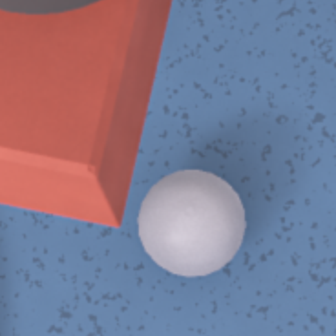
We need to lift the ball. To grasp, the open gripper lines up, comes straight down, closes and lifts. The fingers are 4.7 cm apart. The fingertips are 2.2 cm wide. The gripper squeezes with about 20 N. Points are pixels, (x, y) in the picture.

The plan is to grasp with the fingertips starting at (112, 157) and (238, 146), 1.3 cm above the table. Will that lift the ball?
No.
